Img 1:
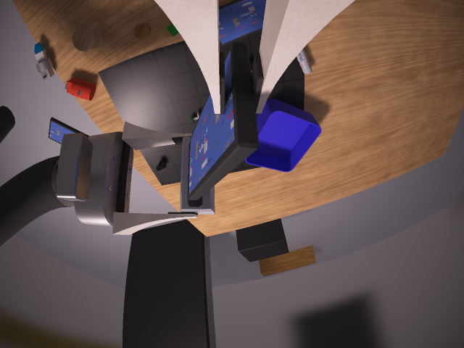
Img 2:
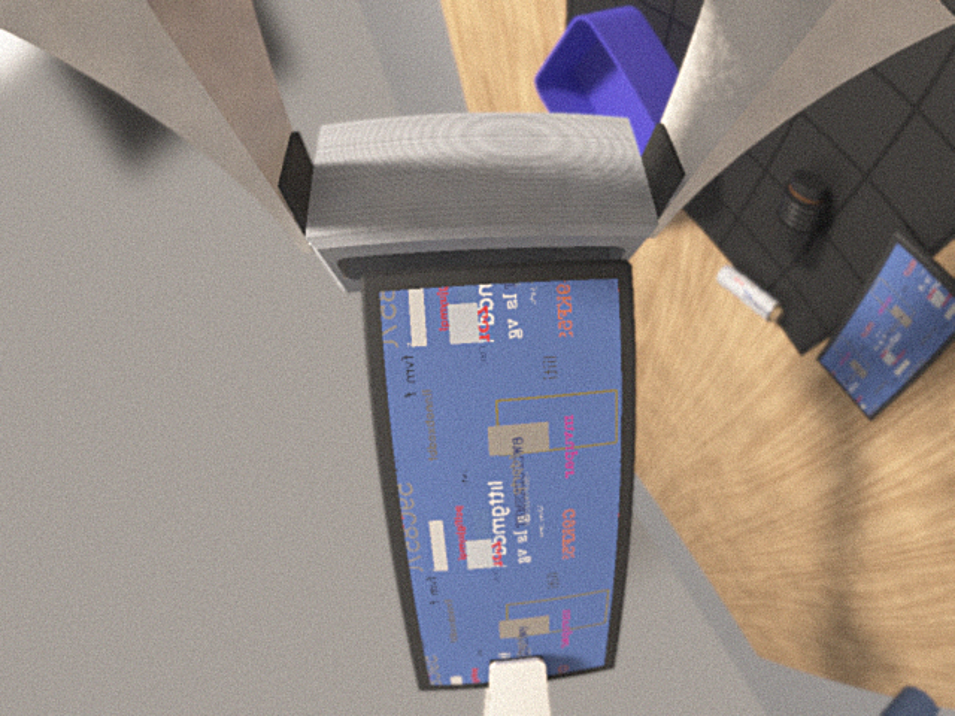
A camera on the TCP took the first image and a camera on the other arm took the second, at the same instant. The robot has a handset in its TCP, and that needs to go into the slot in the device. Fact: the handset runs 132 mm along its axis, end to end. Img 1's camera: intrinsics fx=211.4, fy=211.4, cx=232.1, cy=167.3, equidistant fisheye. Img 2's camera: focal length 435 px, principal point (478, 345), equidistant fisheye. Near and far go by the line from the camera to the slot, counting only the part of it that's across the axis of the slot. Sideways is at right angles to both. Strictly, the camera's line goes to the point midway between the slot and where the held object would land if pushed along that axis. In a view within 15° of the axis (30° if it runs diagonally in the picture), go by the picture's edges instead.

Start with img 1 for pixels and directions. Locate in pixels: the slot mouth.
(195, 171)
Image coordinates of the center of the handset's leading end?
(193, 167)
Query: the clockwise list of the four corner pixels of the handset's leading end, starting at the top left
(191, 139), (197, 140), (196, 199), (189, 198)
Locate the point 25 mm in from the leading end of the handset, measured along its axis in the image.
(198, 159)
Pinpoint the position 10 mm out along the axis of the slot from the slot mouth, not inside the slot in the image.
(193, 168)
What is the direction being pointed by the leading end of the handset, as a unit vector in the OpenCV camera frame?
[-0.34, 0.30, 0.89]
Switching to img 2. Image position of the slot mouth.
(482, 262)
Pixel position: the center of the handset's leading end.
(498, 264)
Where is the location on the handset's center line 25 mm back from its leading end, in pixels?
(504, 366)
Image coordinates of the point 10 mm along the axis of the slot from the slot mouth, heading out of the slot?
(485, 300)
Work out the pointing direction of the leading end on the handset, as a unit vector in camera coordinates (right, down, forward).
[-0.06, -0.99, -0.09]
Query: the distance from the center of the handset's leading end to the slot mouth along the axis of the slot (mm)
1.5
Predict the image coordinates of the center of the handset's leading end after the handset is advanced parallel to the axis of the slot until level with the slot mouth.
(498, 258)
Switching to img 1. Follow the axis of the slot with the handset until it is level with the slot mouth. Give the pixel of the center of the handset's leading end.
(193, 168)
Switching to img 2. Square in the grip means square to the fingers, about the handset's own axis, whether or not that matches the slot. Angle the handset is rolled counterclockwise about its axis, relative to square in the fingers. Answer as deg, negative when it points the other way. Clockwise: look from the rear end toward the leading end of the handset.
0
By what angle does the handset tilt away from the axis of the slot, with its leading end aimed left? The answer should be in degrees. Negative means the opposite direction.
-1
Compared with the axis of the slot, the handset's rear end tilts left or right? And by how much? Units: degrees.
1° left
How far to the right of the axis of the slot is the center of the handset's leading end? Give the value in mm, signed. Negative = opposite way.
3.8
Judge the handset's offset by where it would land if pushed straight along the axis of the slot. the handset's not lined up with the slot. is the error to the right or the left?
to the right
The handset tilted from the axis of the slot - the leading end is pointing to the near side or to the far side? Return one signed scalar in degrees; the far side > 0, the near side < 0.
-18
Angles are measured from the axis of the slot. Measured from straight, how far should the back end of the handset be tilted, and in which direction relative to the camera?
18°, toward the camera
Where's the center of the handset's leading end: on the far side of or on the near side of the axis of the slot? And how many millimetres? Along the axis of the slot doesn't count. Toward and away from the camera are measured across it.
1.4 mm to the near side
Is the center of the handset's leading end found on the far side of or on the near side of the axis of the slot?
near side
